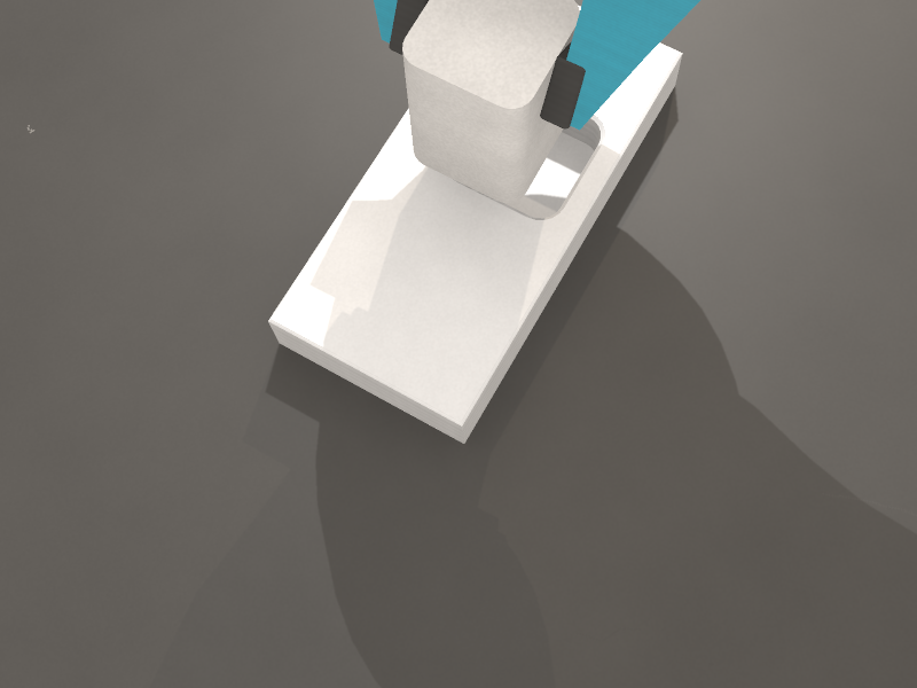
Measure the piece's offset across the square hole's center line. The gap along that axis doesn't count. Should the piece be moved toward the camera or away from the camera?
away from the camera
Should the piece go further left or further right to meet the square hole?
right
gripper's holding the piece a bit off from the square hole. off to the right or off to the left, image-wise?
to the left
